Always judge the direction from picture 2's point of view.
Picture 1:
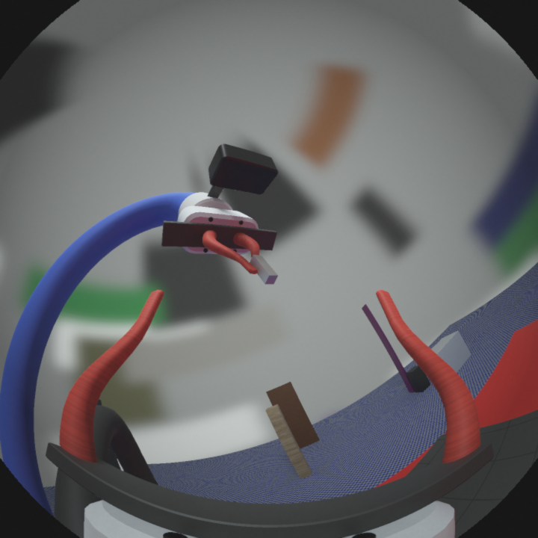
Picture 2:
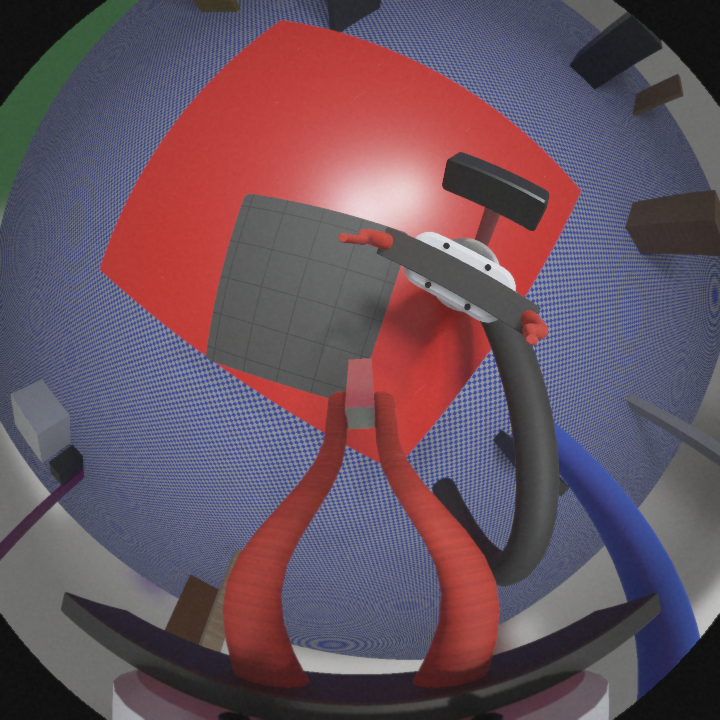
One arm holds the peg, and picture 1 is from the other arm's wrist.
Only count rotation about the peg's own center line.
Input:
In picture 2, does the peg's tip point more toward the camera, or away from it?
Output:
away
